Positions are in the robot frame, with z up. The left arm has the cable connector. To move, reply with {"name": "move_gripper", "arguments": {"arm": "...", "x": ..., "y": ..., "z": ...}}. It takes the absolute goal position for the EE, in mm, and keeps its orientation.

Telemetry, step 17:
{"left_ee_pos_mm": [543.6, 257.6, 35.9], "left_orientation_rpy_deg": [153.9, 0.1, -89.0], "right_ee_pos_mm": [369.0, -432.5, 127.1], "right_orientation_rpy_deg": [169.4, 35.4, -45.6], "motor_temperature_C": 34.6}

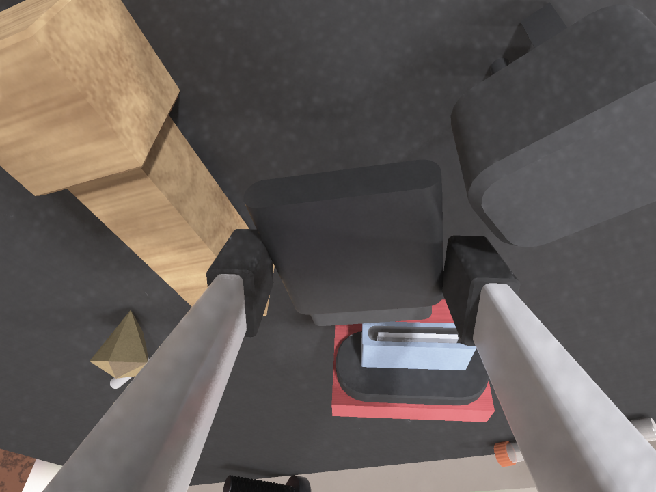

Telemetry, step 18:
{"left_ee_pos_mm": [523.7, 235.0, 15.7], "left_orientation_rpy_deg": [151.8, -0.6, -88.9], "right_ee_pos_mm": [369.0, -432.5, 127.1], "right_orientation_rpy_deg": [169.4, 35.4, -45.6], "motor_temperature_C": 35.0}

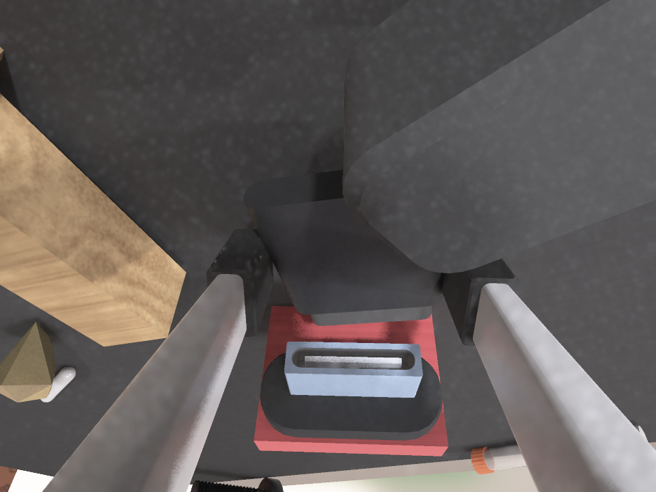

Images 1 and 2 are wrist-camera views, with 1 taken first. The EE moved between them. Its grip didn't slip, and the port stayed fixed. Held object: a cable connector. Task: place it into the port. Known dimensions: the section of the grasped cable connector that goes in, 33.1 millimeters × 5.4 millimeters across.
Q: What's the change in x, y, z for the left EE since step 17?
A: [-19.9, -22.6, -20.2]

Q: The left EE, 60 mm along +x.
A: {"name": "move_gripper", "arguments": {"arm": "left", "x": 583.7, "y": 235.0, "z": 15.7}}
